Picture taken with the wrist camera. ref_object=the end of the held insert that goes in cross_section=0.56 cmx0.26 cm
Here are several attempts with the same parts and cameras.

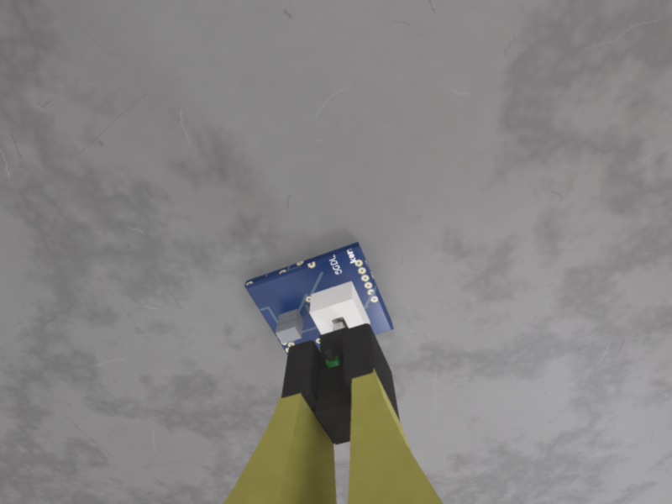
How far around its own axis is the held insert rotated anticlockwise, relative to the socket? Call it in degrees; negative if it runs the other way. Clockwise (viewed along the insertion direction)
0
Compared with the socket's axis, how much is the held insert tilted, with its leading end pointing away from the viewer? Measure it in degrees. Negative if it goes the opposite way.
0
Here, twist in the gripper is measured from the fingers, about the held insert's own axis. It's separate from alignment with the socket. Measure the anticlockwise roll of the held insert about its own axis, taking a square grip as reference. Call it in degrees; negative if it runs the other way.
0

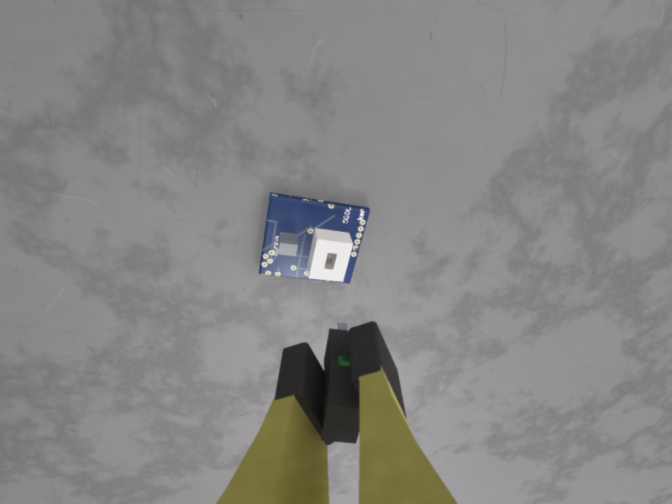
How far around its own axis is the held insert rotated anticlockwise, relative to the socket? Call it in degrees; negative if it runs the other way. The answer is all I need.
4
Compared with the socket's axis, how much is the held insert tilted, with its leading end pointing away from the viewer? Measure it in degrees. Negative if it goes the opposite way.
2
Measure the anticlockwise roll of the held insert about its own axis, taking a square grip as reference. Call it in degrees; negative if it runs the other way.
-30

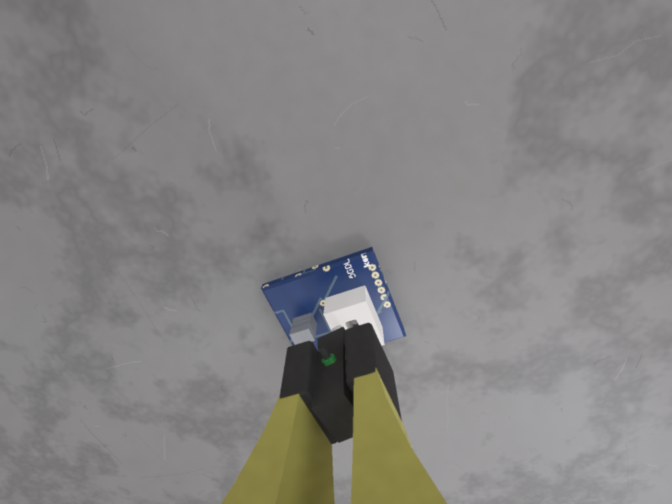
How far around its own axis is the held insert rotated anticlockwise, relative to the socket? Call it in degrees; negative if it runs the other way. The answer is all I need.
8
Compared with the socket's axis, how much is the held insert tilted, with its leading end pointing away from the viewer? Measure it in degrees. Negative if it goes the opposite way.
1
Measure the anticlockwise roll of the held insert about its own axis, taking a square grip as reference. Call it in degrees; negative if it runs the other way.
8

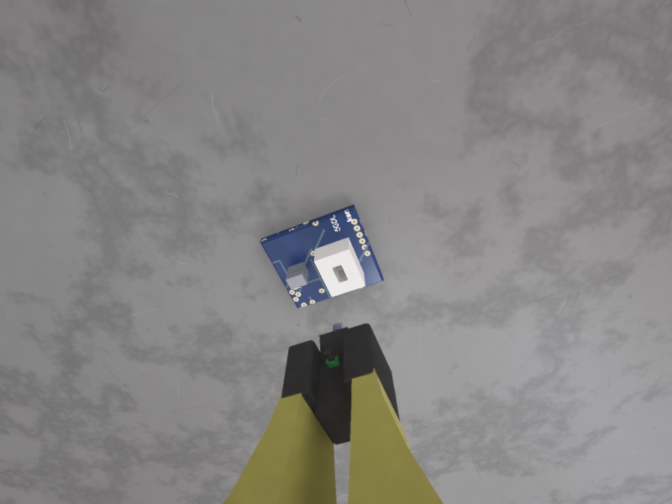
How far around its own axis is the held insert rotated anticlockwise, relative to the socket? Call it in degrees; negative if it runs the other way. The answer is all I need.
0
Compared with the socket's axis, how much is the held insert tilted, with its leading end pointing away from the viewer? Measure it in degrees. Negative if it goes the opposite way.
0
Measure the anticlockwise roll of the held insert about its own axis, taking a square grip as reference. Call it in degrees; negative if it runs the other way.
0

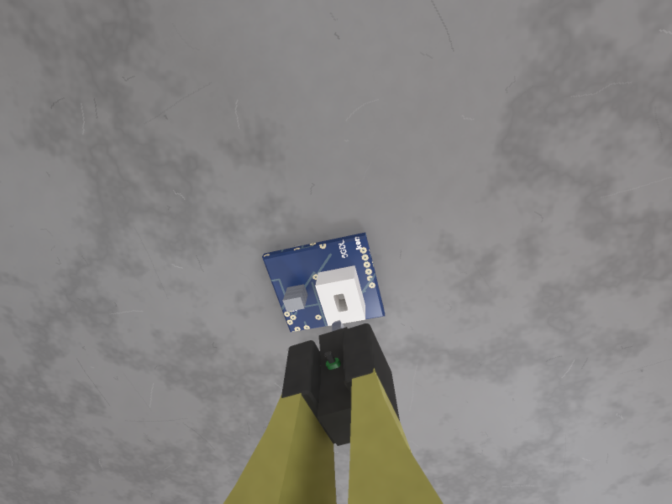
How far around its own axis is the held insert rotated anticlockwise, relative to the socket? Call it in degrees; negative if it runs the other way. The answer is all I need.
7
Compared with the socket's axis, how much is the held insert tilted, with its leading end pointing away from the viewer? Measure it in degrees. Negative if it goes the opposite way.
-6
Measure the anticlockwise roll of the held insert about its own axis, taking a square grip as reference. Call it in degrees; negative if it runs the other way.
0

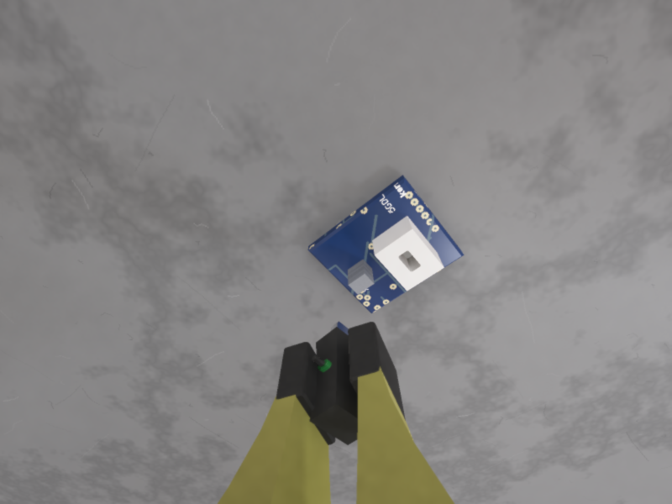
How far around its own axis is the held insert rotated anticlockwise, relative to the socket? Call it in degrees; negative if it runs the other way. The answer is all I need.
5
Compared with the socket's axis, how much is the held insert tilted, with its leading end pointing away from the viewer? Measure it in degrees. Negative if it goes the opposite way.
0
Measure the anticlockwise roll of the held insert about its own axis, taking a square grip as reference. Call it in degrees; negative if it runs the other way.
23

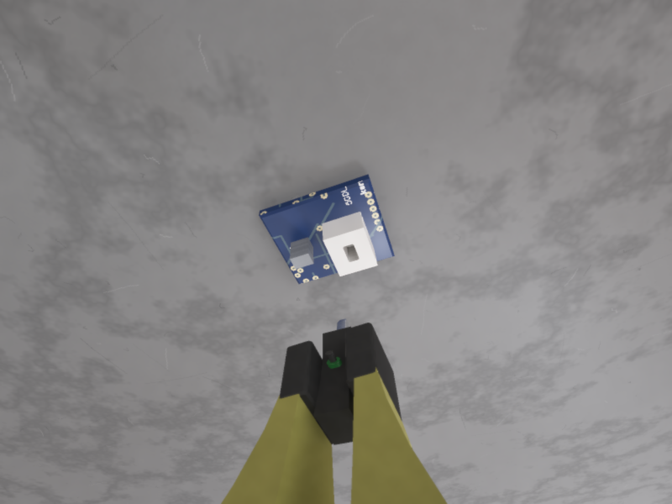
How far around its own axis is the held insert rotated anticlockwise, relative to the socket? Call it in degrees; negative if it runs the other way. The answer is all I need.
2
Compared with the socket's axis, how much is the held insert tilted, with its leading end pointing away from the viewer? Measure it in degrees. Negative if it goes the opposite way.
7
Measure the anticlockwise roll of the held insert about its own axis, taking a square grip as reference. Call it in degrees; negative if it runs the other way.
0
